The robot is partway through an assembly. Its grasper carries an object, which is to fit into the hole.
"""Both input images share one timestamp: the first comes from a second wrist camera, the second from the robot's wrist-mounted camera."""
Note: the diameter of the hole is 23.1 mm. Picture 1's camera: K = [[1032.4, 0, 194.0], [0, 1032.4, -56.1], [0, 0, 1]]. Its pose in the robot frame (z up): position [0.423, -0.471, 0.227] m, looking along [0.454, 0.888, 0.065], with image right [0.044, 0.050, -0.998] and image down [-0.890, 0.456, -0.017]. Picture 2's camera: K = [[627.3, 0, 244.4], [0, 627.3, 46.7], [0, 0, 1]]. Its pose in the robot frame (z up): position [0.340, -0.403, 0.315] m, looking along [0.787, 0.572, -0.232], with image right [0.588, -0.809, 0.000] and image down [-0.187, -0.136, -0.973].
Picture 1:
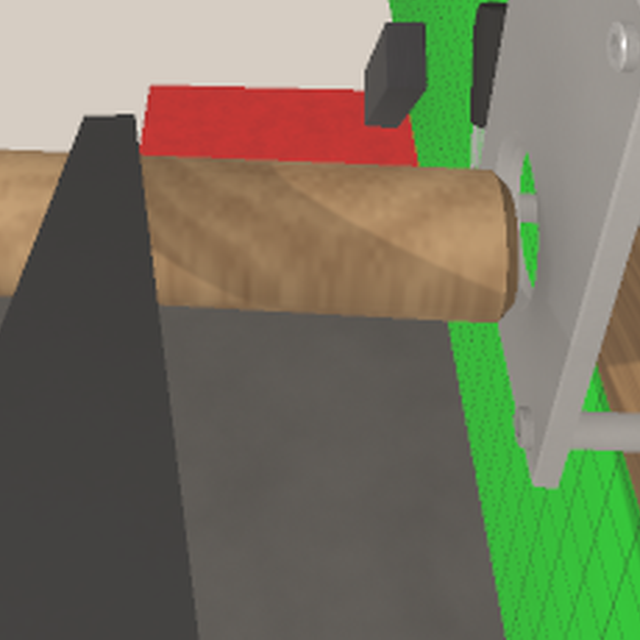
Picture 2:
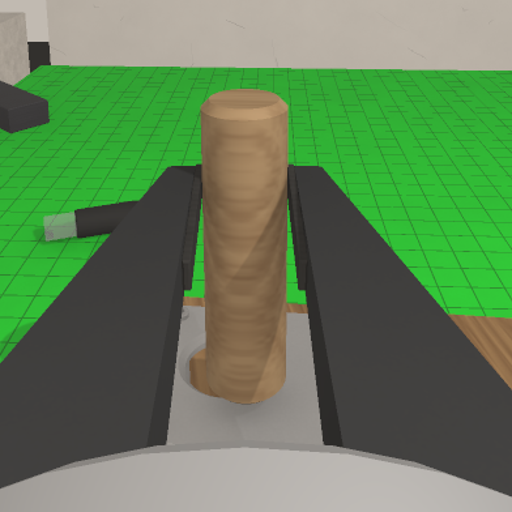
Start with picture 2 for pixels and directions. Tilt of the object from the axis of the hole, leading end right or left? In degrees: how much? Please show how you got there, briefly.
Leading end at [246, 379]
50 mm back along its center line: [244, 202]
If it were straight, that would be at [246, 205]
The difference has a component of 1.3 px left
At about 4.09 px/mm, that's 1.3 / 4.09 = 0.3 mm
Its rear end leans asin(0.3 / 50) = 0° that way
Answer: 0 degrees

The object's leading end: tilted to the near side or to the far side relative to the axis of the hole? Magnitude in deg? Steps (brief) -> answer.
If it were straight, the object would be seen about 49° from end-on
It's seen about 50° from end-on
Its rear end leans 50 - 49 = 1° to the far side, so its leading end points to the near side
Answer: near side, 1 degree

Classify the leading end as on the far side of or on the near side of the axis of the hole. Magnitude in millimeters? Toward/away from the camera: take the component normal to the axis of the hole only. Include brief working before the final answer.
Picture 2: leading end at [246, 379], hole at [226, 360]
Picture 1: leading end at [506, 245], hole at [514, 218]
Let g be the gap along the axis, d the offset away from picture 2's camera, and s the offset to the right in picture 2
s ≈ 5.5 mm
In picture 2 it looks -4.6 mm out along the axis: 0.77 g + 0.64 d - 0.01 s = -4.6
In picture 1 it looks 3.7 mm across the axis (down is positive): -0.65 d - 0.76 s = 3.7
Solving: g = 4.2 mm, d = -12.1 mm
Answer: near side, 12.1 mm
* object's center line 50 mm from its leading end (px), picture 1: [152, 228]
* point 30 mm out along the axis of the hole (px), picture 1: [317, 211]
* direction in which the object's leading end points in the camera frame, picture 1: [1.00, 0.02, -0.09]
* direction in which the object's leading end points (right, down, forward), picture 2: [0.01, 0.98, 0.21]
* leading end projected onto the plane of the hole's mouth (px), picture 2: [246, 393]
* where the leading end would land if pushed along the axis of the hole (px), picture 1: [537, 246]

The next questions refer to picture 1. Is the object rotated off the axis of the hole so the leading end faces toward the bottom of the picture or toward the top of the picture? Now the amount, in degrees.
down, 1 degree

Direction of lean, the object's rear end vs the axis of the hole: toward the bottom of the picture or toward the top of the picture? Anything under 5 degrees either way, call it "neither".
neither
